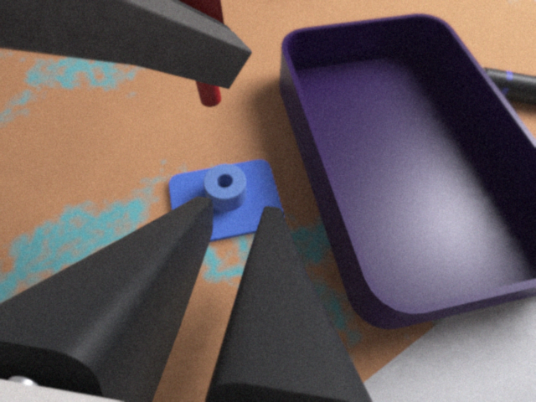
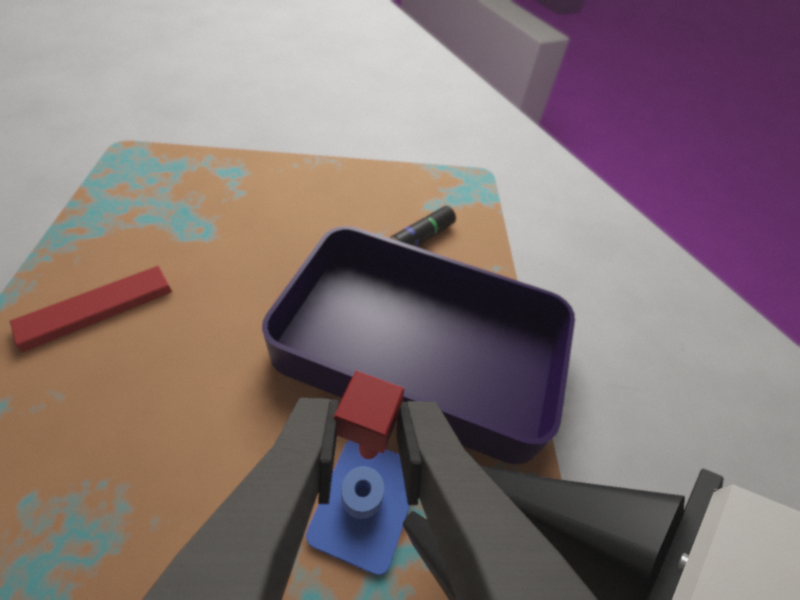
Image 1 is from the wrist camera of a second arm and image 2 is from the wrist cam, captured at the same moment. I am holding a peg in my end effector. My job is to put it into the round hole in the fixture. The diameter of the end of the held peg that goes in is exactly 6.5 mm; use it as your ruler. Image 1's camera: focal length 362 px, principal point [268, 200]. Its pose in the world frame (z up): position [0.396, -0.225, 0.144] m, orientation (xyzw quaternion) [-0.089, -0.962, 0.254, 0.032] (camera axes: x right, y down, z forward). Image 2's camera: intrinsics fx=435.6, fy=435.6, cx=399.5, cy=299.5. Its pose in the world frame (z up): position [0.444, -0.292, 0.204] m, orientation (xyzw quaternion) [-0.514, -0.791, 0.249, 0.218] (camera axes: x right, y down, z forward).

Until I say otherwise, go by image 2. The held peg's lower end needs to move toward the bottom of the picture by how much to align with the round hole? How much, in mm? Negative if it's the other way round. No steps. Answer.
-0.5
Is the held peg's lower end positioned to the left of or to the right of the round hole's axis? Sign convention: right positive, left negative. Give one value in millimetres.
1.0
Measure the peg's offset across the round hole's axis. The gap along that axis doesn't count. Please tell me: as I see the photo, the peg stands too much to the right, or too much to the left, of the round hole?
Too much to the right
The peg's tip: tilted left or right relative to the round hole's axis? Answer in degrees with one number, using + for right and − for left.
1.4
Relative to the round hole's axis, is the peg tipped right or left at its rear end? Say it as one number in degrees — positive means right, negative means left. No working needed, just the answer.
-1.4
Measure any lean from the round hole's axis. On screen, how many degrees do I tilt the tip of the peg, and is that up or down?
2.3°, down
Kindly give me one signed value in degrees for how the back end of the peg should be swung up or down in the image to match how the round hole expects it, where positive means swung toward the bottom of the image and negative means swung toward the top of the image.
-2.3°
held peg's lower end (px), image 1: [211, 99]
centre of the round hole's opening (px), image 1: [224, 180]
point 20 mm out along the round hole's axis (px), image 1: [219, 151]
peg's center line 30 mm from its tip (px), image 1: [189, 6]
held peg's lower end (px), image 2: [369, 449]
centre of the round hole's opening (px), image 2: [362, 488]
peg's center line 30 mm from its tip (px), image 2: [369, 415]
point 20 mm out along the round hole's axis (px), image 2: [364, 473]
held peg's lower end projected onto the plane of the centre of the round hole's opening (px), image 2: [365, 490]
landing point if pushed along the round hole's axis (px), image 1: [224, 182]
